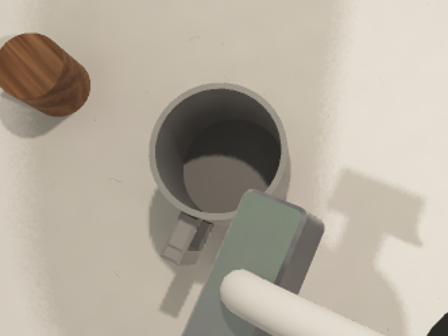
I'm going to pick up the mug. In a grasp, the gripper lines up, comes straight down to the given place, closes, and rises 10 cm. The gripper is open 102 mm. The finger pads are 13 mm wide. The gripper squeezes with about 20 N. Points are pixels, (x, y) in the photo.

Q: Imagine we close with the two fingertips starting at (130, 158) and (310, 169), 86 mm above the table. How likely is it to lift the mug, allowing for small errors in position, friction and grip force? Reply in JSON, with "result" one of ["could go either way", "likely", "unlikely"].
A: {"result": "likely"}
